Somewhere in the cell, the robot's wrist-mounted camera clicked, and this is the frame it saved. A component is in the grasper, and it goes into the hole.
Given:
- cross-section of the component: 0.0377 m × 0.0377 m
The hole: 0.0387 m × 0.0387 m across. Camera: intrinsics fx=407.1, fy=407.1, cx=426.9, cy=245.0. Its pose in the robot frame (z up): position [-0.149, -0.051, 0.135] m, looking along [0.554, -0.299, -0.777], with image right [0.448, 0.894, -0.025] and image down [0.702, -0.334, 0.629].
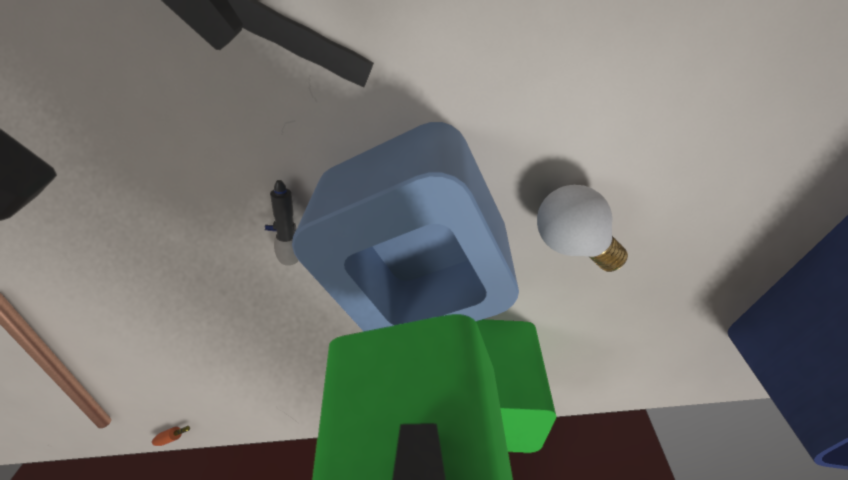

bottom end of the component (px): (417, 359)
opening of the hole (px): (417, 281)
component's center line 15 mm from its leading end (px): (419, 415)
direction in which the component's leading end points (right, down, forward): [-0.05, -0.74, 0.67]
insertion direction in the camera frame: [0.02, -0.63, 0.78]
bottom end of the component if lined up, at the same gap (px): (411, 363)
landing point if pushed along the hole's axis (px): (421, 276)
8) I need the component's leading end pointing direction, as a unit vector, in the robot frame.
[-0.17, 0.00, -0.99]
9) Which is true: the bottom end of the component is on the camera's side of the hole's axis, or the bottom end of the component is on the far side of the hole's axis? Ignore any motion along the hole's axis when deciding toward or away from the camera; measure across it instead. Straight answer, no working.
camera's side
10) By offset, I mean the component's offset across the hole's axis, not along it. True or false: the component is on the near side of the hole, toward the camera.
True
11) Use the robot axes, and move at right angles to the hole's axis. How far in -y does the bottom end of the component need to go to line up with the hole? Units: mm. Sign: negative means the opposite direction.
+2.2
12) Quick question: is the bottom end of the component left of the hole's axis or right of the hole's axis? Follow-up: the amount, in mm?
right, 1.3 mm
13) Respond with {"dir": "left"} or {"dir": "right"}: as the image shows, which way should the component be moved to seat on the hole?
{"dir": "left"}
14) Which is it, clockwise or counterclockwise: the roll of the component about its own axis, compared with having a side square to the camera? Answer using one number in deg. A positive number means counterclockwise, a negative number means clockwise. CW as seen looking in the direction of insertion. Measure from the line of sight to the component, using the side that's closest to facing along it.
+16
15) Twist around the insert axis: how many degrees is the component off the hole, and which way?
11°, clockwise
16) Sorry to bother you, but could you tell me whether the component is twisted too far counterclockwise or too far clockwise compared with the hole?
Clockwise
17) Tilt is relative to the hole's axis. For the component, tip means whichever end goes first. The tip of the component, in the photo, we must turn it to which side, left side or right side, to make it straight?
right
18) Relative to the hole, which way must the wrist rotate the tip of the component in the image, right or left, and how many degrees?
Right, 5 degrees
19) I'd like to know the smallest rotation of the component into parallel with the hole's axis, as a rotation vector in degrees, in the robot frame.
[0, -10, 0]
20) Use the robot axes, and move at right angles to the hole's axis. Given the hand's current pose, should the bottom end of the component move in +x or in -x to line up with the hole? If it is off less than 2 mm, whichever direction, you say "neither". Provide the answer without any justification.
neither
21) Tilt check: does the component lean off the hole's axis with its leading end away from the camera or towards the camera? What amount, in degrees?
towards, 9°
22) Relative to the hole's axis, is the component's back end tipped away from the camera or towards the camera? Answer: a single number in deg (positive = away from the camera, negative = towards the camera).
+9
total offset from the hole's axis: 2.6 mm
